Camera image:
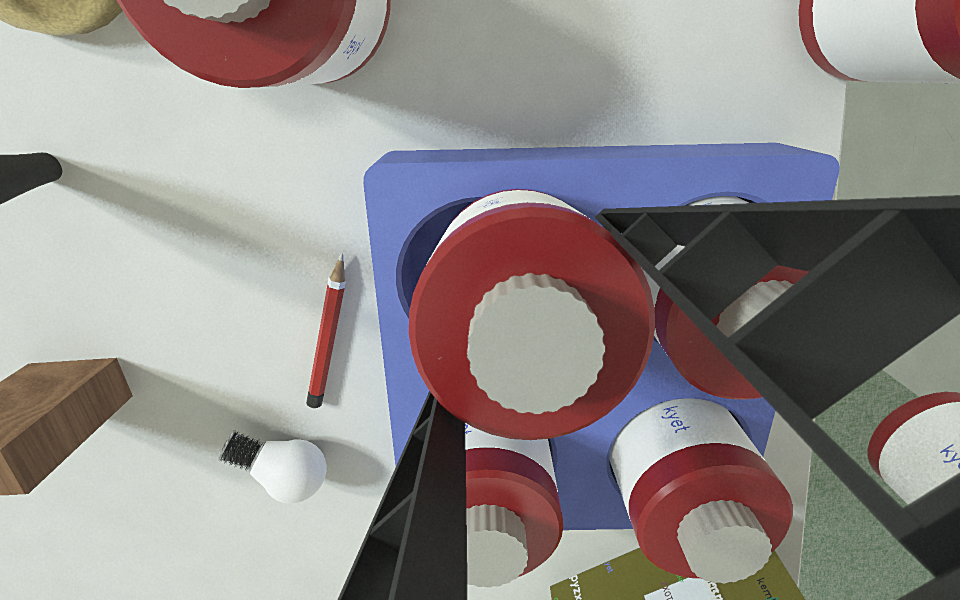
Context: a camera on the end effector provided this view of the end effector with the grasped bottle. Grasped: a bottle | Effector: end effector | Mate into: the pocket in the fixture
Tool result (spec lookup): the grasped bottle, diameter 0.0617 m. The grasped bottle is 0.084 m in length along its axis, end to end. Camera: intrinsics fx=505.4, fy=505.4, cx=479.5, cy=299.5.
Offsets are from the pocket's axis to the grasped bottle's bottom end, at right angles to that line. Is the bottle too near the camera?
Yes
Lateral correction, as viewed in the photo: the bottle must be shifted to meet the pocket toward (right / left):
Left
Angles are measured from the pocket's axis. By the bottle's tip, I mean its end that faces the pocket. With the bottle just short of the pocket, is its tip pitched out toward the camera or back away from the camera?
Back away from the camera
